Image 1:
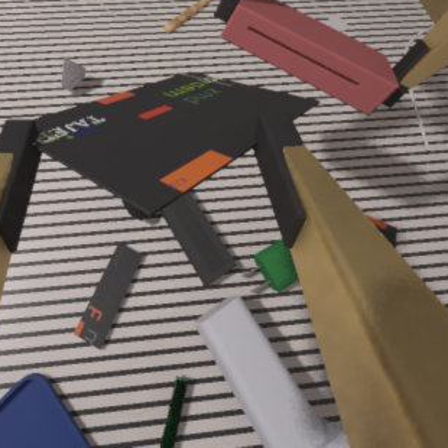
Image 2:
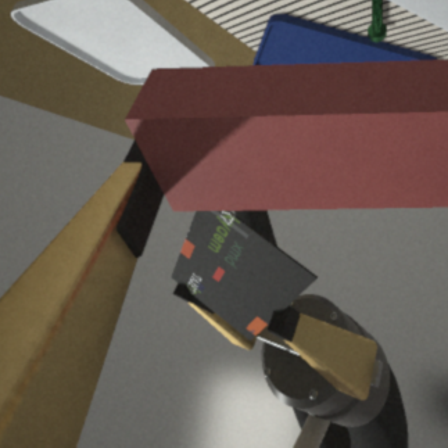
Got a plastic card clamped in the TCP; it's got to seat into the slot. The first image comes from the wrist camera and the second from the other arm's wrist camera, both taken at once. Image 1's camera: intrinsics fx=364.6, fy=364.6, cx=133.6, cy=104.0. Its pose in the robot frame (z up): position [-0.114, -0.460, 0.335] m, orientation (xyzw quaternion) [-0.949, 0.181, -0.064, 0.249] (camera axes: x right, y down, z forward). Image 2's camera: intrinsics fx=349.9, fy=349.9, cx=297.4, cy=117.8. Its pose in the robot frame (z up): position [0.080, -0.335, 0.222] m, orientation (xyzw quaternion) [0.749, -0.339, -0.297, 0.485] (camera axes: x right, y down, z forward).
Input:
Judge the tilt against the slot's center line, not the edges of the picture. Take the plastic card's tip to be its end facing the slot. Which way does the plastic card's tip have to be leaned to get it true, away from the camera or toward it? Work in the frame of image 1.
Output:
Toward
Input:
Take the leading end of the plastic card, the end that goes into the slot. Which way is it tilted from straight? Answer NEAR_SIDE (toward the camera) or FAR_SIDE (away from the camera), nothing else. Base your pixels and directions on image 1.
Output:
FAR_SIDE
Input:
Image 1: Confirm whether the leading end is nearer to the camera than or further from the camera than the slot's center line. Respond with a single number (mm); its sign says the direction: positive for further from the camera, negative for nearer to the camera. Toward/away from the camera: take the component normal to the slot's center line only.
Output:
-2.0
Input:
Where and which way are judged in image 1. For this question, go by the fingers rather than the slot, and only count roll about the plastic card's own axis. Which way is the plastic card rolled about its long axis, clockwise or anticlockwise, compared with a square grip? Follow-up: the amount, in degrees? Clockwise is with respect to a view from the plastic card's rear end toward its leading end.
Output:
Clockwise, 3 degrees
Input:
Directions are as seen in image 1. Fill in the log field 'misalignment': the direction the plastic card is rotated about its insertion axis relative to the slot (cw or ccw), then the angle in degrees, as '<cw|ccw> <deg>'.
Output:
ccw 28
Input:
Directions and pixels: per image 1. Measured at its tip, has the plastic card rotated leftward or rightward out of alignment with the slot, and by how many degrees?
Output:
Rightward, 22°
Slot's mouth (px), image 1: (302, 56)
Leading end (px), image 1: (246, 85)
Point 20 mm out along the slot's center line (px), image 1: (302, 76)
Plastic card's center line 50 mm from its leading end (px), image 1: (163, 120)
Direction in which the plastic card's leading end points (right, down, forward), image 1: [0.70, -0.24, 0.67]
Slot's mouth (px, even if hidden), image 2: (306, 188)
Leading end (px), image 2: (259, 233)
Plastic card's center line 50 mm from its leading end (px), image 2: (226, 282)
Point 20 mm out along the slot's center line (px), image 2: (308, 224)
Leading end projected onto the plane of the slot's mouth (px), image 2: (244, 172)
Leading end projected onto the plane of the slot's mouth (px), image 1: (257, 48)
